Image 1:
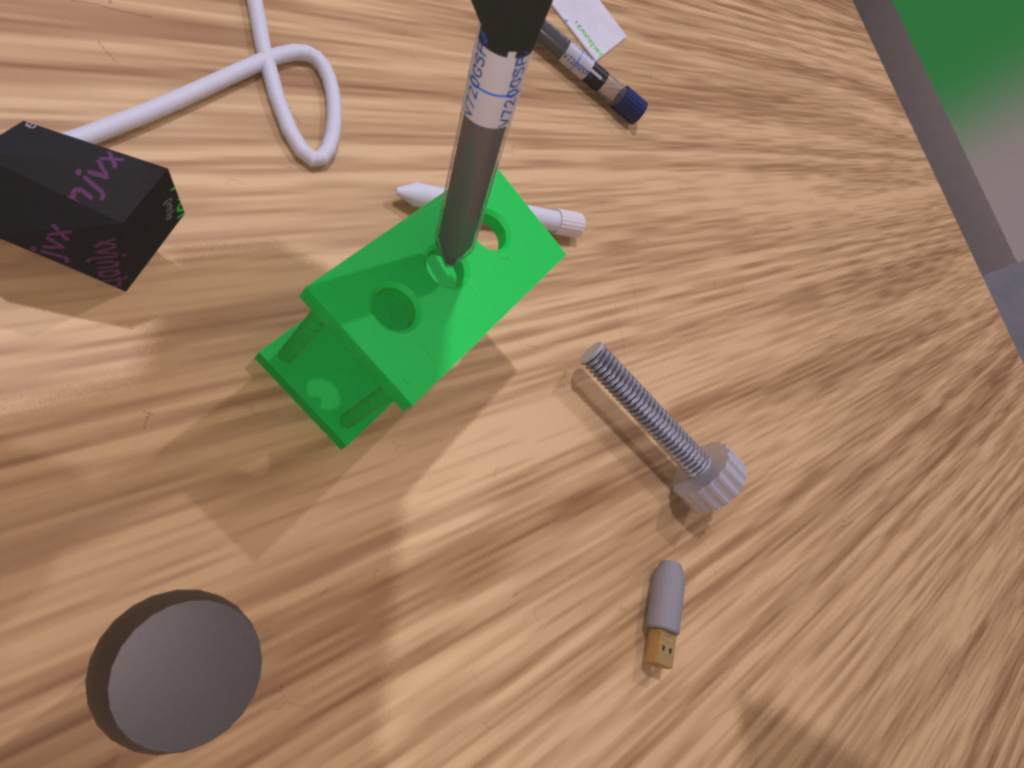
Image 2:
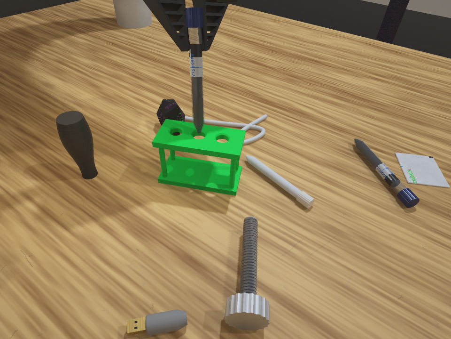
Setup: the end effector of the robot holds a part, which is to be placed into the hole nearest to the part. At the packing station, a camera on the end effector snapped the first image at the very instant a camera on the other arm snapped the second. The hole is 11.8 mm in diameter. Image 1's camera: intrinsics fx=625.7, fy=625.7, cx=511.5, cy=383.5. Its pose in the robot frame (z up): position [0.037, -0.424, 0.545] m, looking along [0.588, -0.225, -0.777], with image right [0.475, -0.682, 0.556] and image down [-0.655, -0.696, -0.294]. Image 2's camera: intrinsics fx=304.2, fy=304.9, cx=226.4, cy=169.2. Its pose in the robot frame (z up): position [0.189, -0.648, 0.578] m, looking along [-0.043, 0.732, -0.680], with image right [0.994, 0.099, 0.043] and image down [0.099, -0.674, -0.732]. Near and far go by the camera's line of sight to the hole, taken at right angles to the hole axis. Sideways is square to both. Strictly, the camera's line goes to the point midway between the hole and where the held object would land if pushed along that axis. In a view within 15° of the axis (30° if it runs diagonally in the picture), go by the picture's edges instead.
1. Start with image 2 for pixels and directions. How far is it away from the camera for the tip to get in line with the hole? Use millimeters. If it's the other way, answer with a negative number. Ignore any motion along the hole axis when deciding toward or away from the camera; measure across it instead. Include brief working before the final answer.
Image 2: tip at [199, 133], hole at [198, 134]
Image 1: tip at [449, 264], hole at [447, 265]
Let g be the gap along the axis, d the offset away from image 2's camera, and s the offset to the right in image 2
s ≈ 0.2 mm
In image 2 it looks 0.4 mm out along the axis: 0.81 g + 0.59 d = 0.4
In image 1 it looks 0.1 mm across the axis (down is positive): -0.98 d - 0.21 s = 0.1
Solving: g = 0.6 mm, d = -0.1 mm
Answer: 0.1
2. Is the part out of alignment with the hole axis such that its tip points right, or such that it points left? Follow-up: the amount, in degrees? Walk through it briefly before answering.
Tip at [199, 133]
50 mm back along its center line: [196, 76]
If it were straight, that would be at [198, 82]
The difference has a component of 1.2 px left
At about 1.23 px/mm, that's 1.2 / 1.23 = 1.0 mm
Its rear end leans asin(1.0 / 50) = 1° that way, so its tip points right
Answer: Right, 1°
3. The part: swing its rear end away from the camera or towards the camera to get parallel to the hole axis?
Towards
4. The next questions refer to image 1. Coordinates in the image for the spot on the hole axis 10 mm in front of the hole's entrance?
[465, 248]
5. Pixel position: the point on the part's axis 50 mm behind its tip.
[487, 109]
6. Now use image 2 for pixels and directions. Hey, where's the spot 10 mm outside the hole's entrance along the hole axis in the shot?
[198, 125]
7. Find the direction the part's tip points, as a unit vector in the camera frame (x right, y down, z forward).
[0.01, 0.93, 0.38]
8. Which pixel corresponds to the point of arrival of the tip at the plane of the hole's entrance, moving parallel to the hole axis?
[199, 134]
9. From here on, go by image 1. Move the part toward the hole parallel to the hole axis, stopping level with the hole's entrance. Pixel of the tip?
[448, 265]
